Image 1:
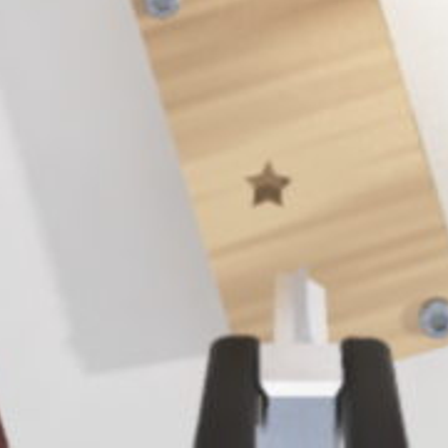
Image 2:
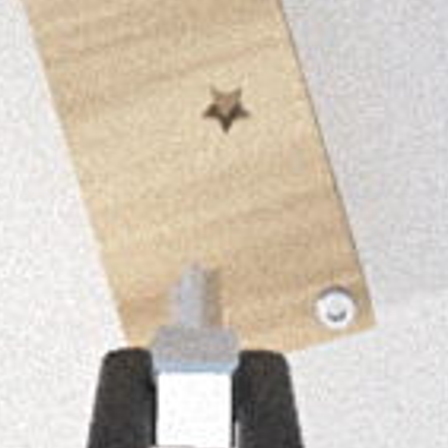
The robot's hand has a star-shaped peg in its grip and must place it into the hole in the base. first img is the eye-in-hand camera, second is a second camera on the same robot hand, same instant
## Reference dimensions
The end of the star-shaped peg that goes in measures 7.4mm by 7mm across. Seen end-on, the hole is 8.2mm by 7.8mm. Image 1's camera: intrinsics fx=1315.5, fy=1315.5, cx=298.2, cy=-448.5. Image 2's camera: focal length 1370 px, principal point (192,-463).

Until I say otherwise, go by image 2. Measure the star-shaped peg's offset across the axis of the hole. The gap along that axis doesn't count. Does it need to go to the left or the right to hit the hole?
right
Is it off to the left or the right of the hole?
left
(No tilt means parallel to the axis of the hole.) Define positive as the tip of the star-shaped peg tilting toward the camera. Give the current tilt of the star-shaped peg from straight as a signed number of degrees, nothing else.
-2
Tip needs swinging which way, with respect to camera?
Toward the camera.
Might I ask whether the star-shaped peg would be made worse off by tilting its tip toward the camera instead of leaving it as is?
No
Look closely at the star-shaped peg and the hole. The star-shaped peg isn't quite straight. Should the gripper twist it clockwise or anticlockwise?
anticlockwise
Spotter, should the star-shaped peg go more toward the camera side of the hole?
Yes
